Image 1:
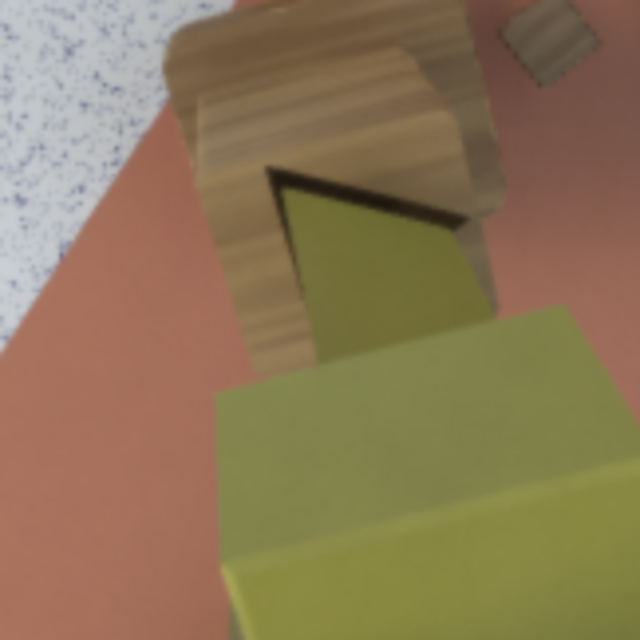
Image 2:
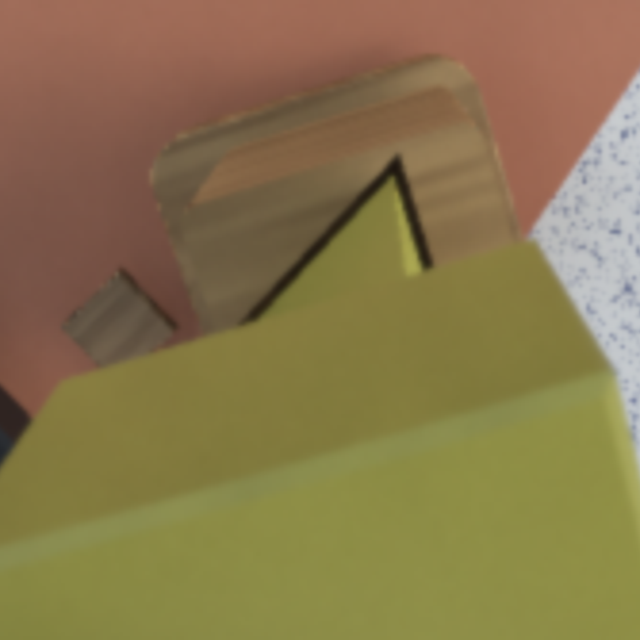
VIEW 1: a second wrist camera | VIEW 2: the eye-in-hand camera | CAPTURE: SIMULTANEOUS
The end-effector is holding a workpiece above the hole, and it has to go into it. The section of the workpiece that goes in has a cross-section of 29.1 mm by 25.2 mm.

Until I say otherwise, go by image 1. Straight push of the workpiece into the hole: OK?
Yes. It's lined up and straight, so slide it straight in.
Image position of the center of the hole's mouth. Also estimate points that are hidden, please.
(352, 247)
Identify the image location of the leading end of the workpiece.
(352, 252)
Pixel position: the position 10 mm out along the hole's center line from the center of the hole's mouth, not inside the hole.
(358, 266)
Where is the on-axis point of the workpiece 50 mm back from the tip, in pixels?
(388, 369)
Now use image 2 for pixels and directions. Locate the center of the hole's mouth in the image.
(365, 293)
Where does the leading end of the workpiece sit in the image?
(365, 289)
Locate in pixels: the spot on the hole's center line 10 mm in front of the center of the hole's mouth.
(366, 310)
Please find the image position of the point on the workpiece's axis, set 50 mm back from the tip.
(366, 396)
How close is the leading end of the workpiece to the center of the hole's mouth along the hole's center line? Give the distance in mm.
0.5 mm
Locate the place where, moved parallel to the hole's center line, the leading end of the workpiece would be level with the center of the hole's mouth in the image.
(365, 288)
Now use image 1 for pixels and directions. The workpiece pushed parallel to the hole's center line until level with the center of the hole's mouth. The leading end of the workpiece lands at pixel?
(352, 251)
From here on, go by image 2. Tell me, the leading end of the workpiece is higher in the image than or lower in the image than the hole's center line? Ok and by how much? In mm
Higher, 0.7 mm
